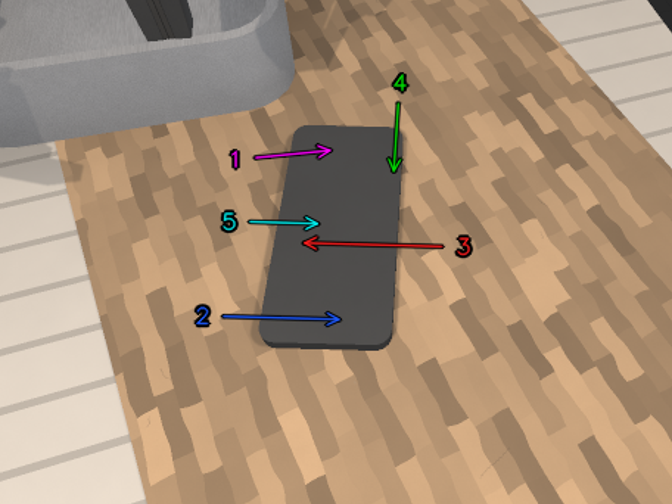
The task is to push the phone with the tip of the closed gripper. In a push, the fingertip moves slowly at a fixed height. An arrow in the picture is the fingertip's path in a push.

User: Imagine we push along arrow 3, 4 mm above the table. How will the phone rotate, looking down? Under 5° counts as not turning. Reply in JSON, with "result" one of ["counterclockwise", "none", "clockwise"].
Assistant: {"result": "clockwise"}
